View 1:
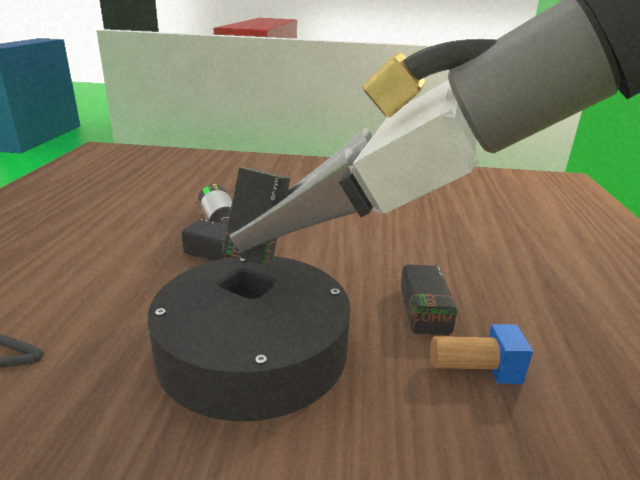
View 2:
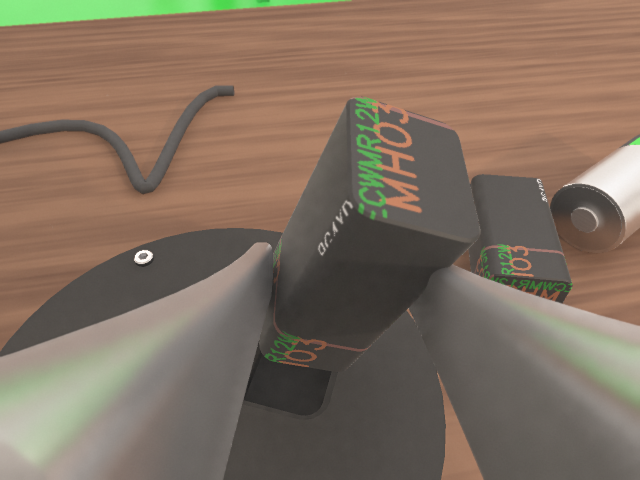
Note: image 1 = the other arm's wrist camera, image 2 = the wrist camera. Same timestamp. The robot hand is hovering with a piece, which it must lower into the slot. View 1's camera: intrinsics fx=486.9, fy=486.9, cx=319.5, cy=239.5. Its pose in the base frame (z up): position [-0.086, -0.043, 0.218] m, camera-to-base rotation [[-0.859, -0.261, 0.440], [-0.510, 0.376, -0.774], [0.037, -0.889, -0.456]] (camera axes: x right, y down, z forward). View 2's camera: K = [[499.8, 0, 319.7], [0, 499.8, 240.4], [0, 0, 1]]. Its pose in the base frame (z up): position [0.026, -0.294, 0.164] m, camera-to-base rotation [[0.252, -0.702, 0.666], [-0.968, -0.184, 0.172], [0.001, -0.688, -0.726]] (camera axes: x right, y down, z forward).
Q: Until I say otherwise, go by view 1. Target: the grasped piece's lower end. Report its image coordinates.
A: (247, 256)
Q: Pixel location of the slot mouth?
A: (247, 282)
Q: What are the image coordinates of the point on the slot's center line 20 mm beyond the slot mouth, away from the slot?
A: (246, 257)
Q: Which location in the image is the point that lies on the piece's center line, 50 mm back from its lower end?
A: (262, 184)
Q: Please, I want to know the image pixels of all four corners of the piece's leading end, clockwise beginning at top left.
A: (220, 252), (234, 248), (273, 259), (261, 264)
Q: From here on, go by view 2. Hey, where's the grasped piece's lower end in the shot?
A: (307, 313)
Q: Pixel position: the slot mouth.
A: (289, 352)
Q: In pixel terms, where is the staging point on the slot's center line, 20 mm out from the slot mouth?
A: (285, 312)
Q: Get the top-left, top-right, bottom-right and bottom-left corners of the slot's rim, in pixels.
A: (265, 299), (346, 317), (317, 416), (224, 392)
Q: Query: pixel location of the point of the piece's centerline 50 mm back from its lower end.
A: (391, 191)
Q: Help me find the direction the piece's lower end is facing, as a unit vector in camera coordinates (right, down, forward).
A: [-0.34, 0.57, 0.75]
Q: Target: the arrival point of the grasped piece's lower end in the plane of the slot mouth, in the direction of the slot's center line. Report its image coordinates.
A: (308, 348)
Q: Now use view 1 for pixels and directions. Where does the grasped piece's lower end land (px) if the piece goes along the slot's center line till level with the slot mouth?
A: (248, 278)
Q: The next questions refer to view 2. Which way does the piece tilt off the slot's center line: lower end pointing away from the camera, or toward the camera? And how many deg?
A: Away, 8°
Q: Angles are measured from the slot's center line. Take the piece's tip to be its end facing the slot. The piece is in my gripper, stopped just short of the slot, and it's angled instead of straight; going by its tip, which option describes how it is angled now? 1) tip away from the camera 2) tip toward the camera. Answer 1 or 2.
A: 1
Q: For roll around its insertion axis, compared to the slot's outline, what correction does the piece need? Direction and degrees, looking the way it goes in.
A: Clockwise 15°
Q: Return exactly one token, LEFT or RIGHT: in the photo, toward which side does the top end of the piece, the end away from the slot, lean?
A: RIGHT
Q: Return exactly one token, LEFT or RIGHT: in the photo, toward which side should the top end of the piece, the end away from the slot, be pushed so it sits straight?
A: LEFT
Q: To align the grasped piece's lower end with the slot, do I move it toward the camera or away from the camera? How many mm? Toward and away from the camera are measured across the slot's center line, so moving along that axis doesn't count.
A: Toward, 1.0 mm
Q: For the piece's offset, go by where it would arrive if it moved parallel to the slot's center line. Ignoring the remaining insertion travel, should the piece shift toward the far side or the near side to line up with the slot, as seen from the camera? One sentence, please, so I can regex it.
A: It should shift toward the near side.
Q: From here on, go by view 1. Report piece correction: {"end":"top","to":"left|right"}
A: {"end":"top","to":"left"}
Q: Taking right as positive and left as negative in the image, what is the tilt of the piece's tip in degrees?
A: -13°
